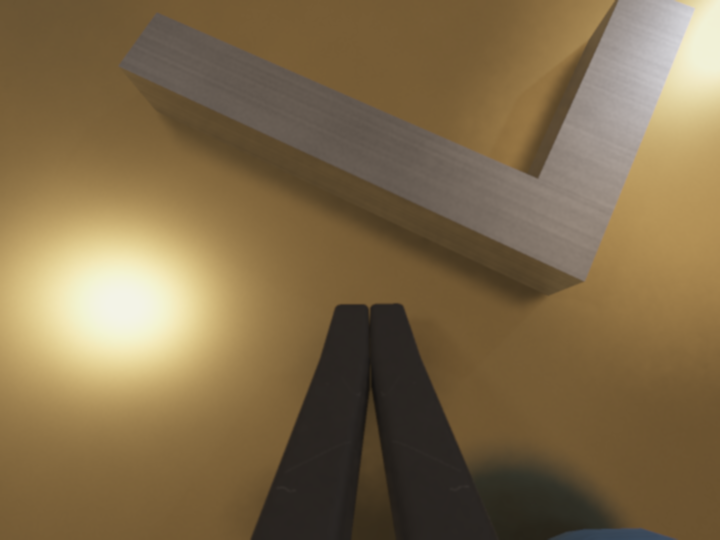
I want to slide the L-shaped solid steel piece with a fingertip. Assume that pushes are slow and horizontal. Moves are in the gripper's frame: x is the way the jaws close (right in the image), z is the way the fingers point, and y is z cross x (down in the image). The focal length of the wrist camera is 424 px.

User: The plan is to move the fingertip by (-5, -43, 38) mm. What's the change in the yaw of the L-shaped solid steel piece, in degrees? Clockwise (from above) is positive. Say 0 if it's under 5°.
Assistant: 21
